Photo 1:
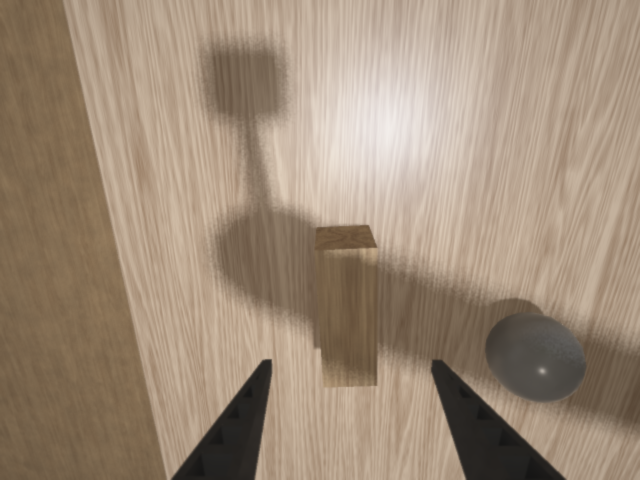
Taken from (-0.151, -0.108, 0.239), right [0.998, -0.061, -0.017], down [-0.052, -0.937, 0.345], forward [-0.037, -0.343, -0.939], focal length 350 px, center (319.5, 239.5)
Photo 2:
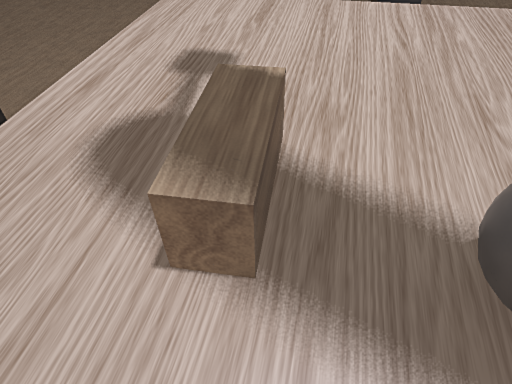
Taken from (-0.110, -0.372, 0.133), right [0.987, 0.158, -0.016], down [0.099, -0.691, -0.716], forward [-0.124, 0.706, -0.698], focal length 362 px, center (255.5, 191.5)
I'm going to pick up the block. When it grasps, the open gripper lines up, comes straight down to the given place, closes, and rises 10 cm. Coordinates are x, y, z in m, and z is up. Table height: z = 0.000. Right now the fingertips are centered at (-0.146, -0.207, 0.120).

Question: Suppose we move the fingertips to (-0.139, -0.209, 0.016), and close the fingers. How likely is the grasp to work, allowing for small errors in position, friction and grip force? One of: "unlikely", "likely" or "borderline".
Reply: likely

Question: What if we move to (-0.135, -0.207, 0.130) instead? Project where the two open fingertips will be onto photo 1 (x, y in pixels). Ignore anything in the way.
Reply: (296, 380) and (467, 381)

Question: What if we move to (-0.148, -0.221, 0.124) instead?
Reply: (269, 397) and (426, 397)
